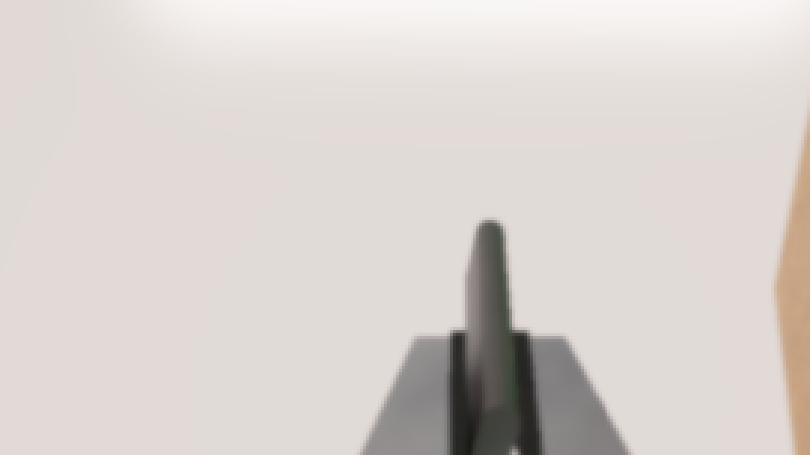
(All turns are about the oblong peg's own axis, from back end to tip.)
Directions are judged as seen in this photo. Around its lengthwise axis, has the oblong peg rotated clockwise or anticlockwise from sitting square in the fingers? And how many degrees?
13.1° clockwise
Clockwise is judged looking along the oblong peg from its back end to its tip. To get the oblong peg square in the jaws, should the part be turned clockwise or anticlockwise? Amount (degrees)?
13.1° anticlockwise
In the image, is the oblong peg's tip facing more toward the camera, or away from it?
Away
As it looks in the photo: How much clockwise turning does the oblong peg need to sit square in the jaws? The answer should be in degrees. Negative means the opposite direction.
-13.1
